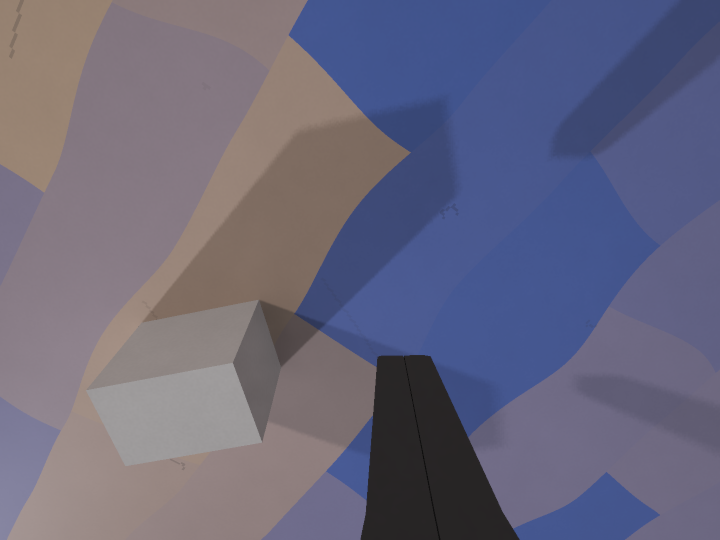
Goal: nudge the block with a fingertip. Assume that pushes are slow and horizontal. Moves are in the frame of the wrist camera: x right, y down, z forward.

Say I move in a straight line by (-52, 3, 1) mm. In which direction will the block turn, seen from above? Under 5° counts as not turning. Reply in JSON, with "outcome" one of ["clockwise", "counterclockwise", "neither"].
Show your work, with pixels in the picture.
The push goes from (403, 363) to (187, 377).
In the picture, it goes mostly left.
The center of mass is at (196, 377). Projected to the push's height, it's at (182, 404).
The push's line passes above the center of mass.
Pushing left, above the center of mass, turns it counterclockwise.
Answer: {"outcome": "counterclockwise"}

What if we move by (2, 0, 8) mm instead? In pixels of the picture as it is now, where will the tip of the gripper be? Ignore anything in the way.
(407, 357)

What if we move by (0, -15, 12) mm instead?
(399, 298)
